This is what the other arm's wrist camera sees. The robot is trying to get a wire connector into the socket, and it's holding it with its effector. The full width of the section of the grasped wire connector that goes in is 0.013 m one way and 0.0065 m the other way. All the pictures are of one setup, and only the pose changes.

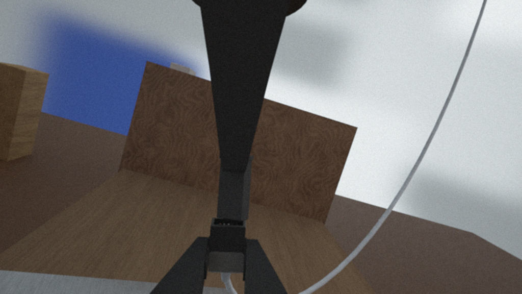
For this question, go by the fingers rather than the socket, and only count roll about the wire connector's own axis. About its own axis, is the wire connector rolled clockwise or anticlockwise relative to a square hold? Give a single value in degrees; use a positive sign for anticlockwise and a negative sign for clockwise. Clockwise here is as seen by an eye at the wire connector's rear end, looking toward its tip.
-30.4
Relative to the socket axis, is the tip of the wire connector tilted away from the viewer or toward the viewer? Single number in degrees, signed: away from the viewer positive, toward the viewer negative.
-14.9
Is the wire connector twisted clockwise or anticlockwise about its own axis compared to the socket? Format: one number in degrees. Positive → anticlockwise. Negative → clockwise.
-30.4
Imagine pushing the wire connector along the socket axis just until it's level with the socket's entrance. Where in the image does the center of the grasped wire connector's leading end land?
(232, 226)
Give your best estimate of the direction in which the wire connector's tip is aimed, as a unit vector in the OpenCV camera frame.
[-0.06, 0.99, -0.09]

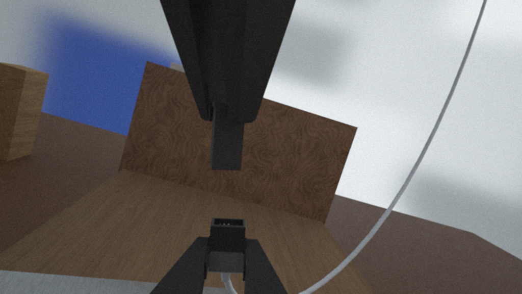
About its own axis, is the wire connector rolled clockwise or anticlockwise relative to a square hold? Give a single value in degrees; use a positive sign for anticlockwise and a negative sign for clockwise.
-31.8
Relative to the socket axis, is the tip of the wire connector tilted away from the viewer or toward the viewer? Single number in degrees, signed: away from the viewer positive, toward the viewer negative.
-2.6
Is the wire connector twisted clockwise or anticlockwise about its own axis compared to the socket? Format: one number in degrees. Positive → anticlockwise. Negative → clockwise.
+14.3
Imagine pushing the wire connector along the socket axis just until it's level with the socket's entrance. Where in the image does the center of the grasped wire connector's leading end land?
(222, 224)
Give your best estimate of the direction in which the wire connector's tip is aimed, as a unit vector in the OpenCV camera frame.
[-0.08, 0.99, 0.12]
